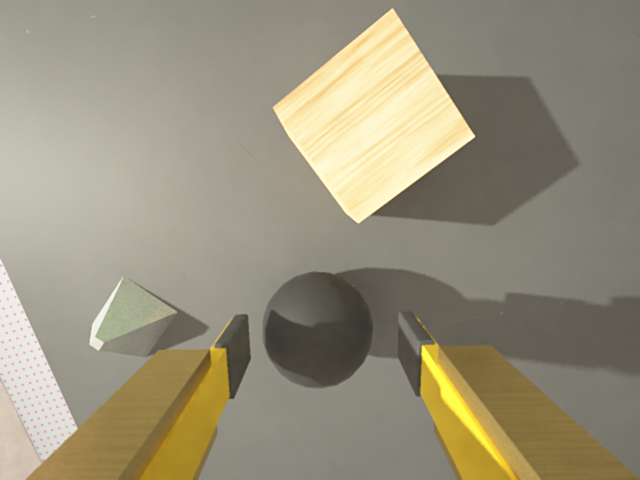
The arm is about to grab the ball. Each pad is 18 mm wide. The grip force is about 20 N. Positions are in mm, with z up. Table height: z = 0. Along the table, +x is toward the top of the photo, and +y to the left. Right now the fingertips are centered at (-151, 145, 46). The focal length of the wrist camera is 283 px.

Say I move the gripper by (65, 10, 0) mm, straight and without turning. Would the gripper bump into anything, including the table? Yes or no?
Yes

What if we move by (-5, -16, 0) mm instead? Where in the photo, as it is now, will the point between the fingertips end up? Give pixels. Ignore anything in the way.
(362, 345)

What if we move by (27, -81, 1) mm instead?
(527, 275)
